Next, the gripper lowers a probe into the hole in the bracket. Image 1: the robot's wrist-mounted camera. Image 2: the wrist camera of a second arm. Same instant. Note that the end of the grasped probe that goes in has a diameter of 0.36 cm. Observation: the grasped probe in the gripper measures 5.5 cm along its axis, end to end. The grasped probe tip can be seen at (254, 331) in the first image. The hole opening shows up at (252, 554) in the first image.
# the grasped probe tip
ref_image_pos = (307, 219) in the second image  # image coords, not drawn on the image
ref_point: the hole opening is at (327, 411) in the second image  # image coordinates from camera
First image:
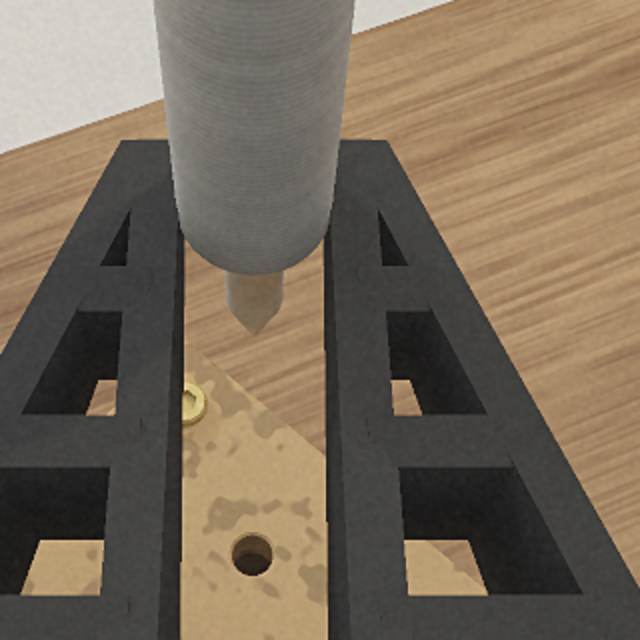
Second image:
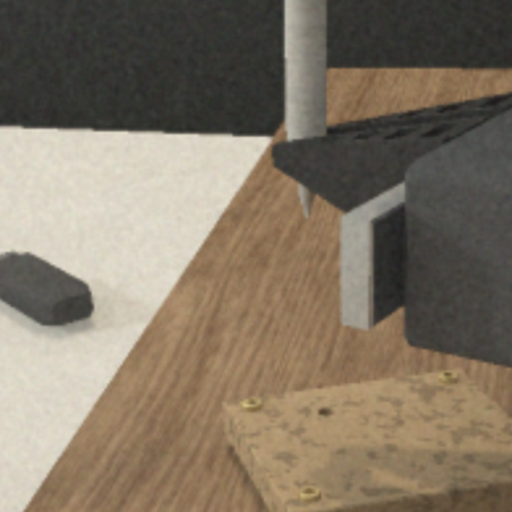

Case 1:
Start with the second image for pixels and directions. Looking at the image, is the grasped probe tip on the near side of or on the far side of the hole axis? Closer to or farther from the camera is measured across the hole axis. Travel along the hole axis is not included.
far side
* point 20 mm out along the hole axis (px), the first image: (252, 497)
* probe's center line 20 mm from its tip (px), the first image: (254, 178)
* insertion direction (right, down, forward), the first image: [0.00, 0.42, 0.91]
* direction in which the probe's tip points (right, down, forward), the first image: [0.00, 0.42, 0.91]
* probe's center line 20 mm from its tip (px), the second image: (306, 127)
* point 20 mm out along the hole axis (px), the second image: (326, 327)
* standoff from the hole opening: 43.9 mm
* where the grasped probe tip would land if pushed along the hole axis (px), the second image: (310, 406)
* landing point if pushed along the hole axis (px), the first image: (254, 510)
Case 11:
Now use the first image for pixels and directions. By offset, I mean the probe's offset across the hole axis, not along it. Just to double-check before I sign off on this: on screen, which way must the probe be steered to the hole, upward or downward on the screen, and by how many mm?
Downward, 4.4 mm
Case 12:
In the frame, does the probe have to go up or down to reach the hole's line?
It has to go down in the frame.
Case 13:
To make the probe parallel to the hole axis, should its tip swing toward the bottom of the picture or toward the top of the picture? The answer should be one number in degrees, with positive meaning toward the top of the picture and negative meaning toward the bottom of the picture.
0
